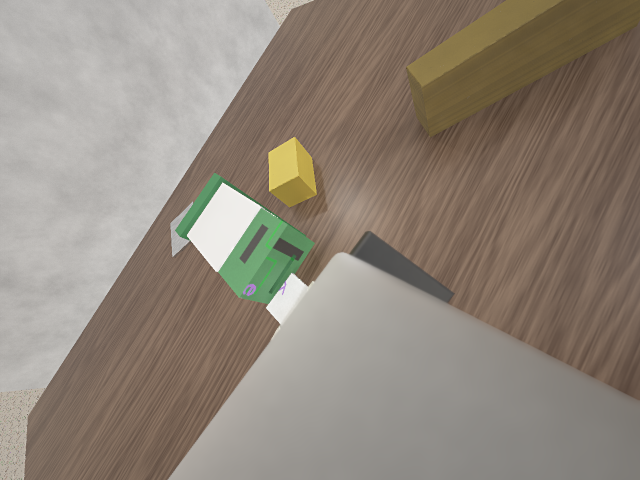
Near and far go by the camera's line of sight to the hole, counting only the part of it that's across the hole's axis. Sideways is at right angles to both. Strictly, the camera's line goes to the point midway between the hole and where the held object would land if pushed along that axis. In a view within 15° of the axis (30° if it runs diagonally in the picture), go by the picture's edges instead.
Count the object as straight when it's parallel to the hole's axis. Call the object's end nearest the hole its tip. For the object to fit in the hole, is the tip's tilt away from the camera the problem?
No
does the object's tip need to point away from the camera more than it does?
yes
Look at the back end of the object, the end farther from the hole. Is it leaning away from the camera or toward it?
Away
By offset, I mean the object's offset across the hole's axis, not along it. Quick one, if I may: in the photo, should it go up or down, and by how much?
Up, 7.4 mm
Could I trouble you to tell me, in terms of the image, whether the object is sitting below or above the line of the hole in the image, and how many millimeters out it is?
Below, 7.4 mm
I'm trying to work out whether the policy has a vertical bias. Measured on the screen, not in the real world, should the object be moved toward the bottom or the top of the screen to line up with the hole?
Top
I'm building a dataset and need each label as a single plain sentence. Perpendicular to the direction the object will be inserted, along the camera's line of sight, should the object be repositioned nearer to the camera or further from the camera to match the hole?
It should be repositioned nearer to the camera.
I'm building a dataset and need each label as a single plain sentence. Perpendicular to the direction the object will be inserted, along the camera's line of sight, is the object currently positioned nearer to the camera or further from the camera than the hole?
It is positioned further from the camera.
